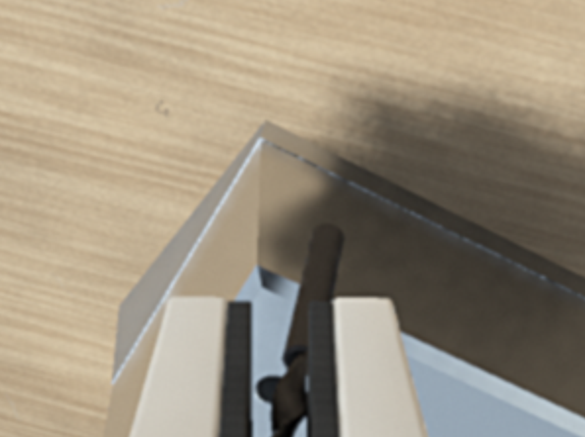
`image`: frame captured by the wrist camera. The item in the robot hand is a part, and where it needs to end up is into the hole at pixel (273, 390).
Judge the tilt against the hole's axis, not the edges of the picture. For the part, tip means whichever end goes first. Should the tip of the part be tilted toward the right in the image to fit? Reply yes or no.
no

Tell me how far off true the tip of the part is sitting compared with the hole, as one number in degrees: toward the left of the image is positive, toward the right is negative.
-8.7°

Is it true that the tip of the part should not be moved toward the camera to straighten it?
Yes

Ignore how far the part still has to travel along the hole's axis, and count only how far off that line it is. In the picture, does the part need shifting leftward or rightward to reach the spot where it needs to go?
It needs shifting leftward.

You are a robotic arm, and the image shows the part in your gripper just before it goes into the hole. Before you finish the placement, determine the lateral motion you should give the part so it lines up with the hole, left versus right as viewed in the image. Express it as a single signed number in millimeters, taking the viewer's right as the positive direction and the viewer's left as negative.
-6.7 mm

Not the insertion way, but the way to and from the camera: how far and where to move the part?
20.9 mm farther from the camera
